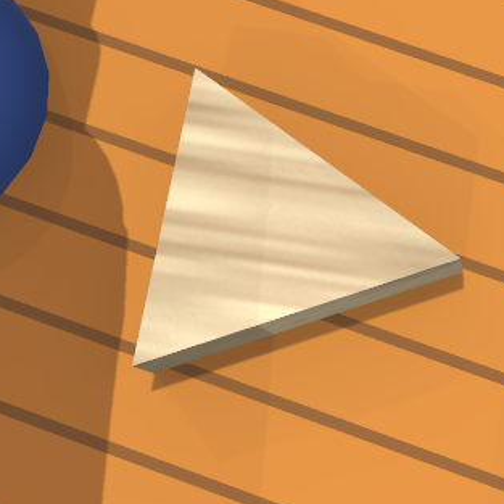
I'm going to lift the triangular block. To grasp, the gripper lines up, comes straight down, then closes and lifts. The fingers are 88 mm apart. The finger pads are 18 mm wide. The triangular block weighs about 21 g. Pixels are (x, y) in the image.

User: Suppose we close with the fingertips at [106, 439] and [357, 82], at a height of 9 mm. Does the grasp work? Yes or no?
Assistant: Yes
